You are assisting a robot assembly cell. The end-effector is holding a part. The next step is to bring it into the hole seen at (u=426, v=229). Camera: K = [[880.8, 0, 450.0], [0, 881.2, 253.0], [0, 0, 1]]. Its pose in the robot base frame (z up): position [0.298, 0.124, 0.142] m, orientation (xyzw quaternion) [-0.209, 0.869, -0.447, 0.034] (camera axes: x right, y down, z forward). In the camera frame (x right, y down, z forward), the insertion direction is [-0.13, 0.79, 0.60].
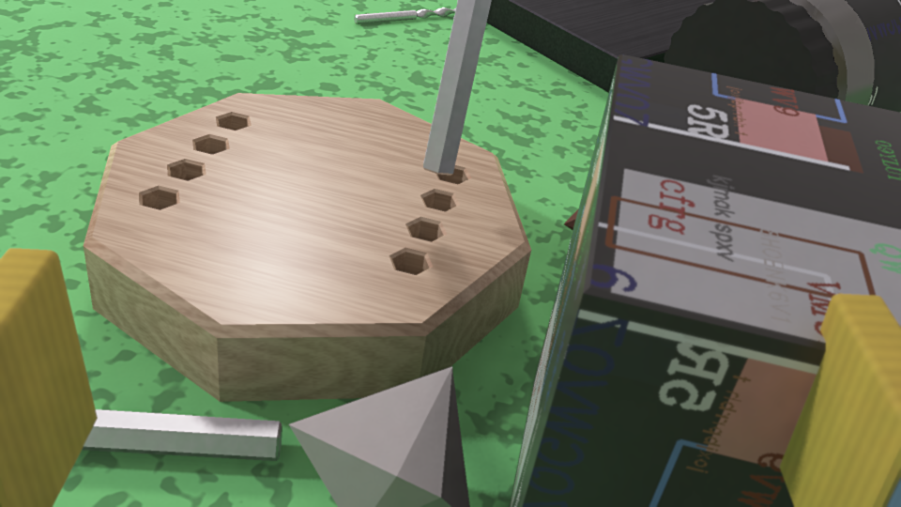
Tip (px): (437, 170)
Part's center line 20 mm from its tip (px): (455, 86)
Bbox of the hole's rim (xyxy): [408, 218, 443, 239]
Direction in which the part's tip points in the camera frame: [-0.21, 0.93, 0.29]
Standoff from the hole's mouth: 13.1 mm
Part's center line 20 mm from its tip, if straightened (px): (448, 93)
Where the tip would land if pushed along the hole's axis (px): (431, 216)
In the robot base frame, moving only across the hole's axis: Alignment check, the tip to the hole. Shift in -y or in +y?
+y
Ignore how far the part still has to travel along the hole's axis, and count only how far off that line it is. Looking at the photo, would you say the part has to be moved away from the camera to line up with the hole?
No
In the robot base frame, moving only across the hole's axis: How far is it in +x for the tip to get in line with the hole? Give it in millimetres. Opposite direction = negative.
-1.1
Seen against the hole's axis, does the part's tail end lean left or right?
Right
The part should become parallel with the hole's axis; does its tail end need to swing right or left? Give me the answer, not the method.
Left
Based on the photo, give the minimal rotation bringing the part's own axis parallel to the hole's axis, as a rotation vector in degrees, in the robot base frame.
[-20, -3, 0]
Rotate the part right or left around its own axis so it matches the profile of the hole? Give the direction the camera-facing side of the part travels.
Right
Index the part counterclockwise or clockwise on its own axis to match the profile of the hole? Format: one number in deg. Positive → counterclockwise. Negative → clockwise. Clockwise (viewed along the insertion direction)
19
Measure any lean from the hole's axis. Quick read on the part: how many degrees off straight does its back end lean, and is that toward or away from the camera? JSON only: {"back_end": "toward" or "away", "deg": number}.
{"back_end": "away", "deg": 20}
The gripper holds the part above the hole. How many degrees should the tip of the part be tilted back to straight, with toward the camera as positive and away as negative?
-20°
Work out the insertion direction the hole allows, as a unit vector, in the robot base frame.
[0.00, 0.00, -1.00]
